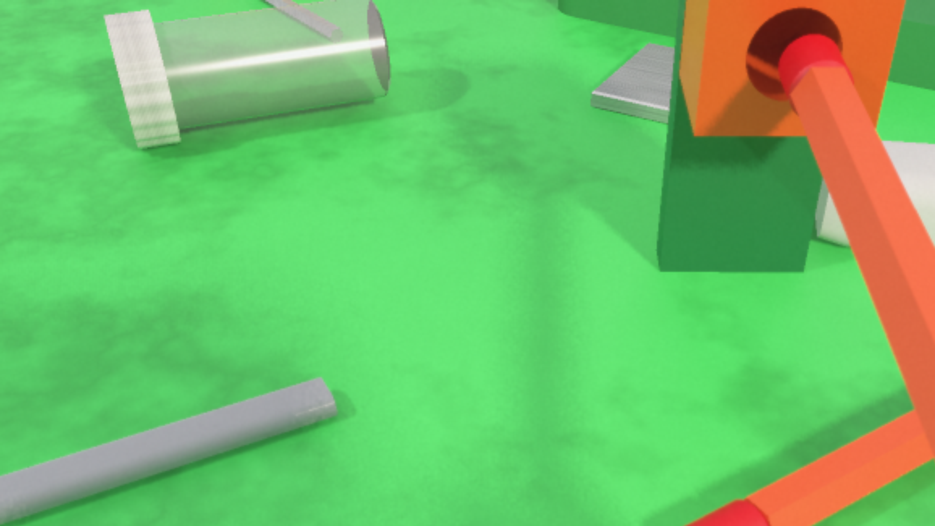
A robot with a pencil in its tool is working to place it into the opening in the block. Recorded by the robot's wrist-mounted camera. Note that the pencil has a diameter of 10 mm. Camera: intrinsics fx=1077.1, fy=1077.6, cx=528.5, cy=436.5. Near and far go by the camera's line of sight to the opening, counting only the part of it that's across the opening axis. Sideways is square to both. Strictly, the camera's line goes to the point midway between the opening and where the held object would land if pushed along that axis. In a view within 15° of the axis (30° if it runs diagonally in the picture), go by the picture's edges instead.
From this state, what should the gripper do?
It's lined up and straight, so push it straight in.
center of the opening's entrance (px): [793, 55]
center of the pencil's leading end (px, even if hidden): [808, 62]
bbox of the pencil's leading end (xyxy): [783, 38, 833, 85]
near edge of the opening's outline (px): [774, 14]
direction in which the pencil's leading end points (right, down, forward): [0.01, -0.67, 0.75]
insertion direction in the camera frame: [0.00, -0.67, 0.75]
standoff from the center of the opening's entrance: 2.2 mm
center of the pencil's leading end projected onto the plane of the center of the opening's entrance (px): [805, 57]
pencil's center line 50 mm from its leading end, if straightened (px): [881, 219]
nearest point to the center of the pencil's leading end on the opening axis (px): [796, 61]
